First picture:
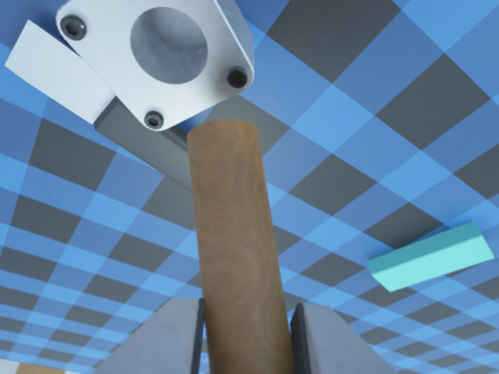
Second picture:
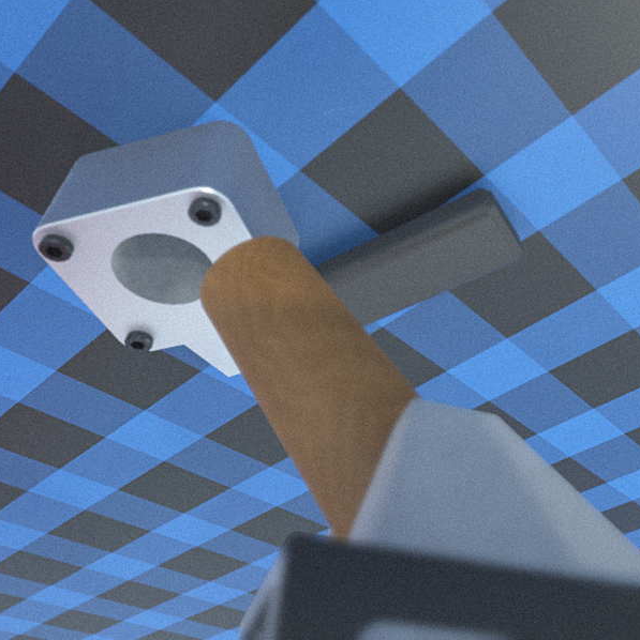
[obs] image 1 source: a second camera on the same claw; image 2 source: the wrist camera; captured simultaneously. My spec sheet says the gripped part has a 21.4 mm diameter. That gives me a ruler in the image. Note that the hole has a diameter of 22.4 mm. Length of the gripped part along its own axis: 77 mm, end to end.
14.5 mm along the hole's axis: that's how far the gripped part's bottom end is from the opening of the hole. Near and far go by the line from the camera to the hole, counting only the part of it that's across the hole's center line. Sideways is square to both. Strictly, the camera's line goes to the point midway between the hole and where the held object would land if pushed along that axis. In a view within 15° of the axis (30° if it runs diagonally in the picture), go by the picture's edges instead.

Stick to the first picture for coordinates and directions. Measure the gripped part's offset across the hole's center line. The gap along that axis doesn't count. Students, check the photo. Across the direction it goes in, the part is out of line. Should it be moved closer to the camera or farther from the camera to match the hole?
Closer
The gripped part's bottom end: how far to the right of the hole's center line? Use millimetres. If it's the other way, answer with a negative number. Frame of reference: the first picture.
20.9
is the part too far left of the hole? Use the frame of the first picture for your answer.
no
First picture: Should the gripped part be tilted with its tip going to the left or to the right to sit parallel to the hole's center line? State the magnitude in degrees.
right, 17 deg
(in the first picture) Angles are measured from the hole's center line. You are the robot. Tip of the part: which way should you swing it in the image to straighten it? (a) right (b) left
a
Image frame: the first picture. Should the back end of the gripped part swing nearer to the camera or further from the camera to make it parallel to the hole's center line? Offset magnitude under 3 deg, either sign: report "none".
nearer
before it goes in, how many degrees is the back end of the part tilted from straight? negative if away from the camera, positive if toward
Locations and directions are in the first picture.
-26°
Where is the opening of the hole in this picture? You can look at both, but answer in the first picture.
[169, 48]
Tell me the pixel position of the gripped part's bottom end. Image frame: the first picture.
[222, 135]
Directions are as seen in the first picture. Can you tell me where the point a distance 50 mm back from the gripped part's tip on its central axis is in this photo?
[245, 309]
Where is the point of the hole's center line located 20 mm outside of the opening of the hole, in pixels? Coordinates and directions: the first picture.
[155, 81]
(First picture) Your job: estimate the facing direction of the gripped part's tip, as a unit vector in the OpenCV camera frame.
[-0.14, -0.95, 0.26]
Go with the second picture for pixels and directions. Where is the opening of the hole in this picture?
[164, 270]
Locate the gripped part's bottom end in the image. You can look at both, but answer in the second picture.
[254, 282]
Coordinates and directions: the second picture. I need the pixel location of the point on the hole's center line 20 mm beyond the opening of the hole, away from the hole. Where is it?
[140, 341]
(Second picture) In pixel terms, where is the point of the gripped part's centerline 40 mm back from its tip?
[359, 432]
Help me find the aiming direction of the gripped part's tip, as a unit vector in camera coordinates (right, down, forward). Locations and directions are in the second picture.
[-0.56, -0.55, 0.62]
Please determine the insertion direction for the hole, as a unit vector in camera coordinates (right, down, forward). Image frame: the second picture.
[-0.05, -0.68, 0.73]
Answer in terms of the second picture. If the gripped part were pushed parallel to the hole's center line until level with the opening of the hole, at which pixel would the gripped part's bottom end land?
[263, 233]
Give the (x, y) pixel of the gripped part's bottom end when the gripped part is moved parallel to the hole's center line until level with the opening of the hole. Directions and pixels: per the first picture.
[225, 110]
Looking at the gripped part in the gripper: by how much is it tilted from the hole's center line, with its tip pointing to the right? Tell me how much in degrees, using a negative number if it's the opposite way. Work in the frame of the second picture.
-28
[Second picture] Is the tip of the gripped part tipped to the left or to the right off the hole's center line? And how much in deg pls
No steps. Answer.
left, 28 deg
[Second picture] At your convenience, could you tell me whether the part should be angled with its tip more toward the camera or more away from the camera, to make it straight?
Toward
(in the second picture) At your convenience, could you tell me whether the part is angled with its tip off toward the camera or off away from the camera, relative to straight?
Away
